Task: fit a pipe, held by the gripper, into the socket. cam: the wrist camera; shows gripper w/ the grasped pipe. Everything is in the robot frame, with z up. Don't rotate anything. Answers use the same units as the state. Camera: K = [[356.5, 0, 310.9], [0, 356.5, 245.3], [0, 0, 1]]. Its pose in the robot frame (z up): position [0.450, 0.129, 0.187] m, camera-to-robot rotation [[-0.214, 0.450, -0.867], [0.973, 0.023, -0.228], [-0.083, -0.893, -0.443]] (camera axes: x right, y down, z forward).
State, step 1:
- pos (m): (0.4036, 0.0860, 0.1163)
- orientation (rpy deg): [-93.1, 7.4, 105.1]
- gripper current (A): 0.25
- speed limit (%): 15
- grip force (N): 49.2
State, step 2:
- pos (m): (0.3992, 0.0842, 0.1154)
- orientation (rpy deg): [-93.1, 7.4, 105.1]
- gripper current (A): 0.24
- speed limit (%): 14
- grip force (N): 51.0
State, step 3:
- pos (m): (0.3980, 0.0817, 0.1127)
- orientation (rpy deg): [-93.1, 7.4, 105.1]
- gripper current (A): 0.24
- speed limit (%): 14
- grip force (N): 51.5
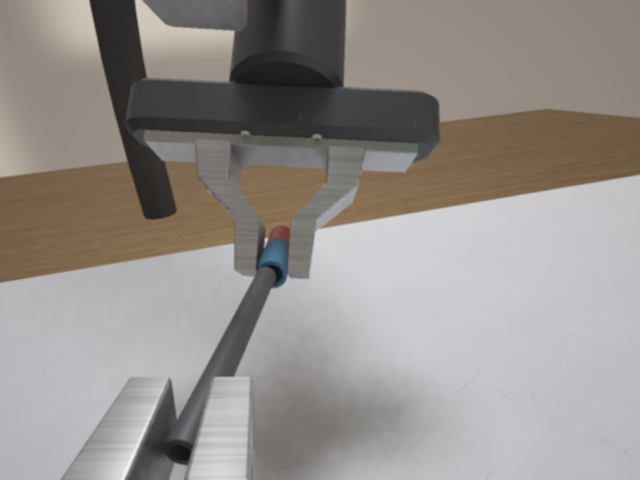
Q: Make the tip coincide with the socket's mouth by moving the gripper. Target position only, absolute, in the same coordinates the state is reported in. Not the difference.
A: (0.3953, 0.0832, 0.1115)
